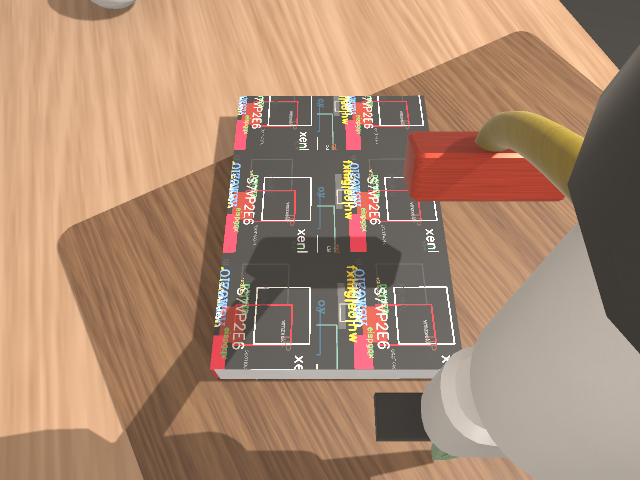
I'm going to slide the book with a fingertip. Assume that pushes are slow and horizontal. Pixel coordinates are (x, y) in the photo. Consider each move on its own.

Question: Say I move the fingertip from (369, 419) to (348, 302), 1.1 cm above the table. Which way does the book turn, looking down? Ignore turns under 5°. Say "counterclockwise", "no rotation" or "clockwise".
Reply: no rotation

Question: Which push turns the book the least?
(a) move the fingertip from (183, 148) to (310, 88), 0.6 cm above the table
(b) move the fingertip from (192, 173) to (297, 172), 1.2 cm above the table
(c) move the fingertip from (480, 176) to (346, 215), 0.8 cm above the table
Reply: (c)

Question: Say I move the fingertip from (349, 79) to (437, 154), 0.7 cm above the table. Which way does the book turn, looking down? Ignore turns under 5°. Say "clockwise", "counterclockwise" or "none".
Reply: clockwise

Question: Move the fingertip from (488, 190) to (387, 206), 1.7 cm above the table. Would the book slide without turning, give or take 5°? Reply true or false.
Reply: true

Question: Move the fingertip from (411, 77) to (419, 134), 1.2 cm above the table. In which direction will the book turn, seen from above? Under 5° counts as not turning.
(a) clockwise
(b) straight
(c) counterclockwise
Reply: a

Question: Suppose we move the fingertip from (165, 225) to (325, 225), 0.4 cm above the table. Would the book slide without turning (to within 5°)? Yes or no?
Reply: Yes

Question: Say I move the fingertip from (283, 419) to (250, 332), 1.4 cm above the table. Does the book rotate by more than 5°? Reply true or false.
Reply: true

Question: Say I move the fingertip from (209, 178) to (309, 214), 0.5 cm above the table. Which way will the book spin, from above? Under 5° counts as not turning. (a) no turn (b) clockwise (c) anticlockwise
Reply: a

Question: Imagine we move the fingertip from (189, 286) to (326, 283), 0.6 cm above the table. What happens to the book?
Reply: It slides, and turns counterclockwise by about 25° (seen from above).

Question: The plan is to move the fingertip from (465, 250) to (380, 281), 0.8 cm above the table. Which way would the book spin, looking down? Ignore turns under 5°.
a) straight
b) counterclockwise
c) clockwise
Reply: c

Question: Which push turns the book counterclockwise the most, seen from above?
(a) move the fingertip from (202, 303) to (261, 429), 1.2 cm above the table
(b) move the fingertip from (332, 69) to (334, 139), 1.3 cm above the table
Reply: (a)
